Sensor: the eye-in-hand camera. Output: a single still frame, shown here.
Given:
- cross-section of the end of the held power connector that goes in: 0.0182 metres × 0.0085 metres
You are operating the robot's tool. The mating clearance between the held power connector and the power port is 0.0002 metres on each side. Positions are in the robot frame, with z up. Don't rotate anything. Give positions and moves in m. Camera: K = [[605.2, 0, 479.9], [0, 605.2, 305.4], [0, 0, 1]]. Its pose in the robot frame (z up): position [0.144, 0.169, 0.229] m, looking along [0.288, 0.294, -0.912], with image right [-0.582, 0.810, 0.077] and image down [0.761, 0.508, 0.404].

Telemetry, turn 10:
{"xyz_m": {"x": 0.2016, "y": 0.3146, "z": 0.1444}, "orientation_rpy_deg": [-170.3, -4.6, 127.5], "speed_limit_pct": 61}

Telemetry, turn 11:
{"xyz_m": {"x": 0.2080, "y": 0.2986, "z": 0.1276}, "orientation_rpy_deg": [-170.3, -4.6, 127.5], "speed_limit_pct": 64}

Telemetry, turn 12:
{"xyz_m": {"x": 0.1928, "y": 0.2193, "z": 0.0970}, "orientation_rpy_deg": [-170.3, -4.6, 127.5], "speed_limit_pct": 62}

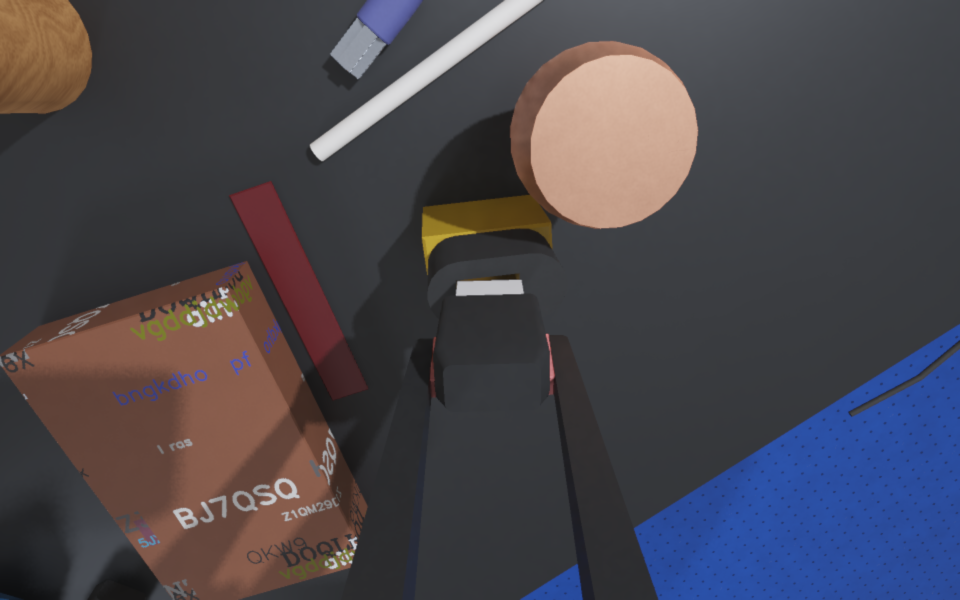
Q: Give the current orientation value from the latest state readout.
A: [-170.3, -4.6, 127.5]
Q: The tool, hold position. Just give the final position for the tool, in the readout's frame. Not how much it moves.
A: {"x": 0.1928, "y": 0.2193, "z": 0.0970}
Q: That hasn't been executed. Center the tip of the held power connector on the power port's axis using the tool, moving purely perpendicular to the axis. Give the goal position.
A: {"x": 0.1928, "y": 0.2193, "z": 0.0970}
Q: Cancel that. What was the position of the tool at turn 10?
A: {"x": 0.2016, "y": 0.3146, "z": 0.1444}
